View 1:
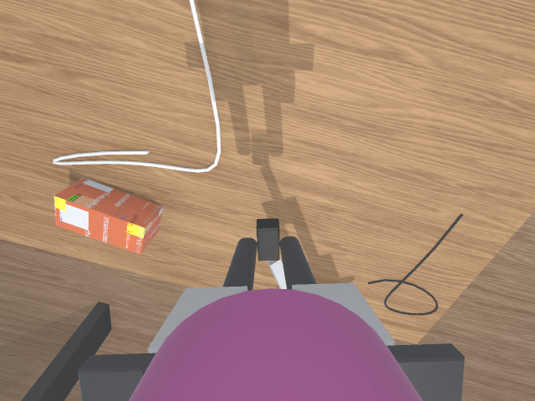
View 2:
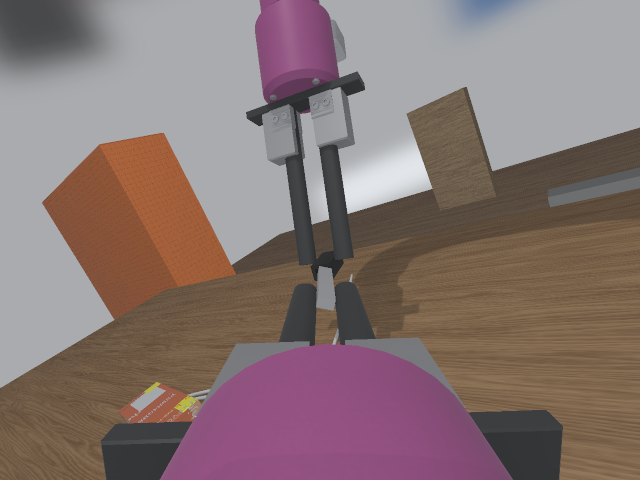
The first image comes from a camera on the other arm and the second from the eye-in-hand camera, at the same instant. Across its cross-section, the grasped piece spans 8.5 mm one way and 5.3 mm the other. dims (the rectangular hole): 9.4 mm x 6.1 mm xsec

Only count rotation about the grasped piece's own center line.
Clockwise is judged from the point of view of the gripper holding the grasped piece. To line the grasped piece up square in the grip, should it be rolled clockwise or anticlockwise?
anticlockwise
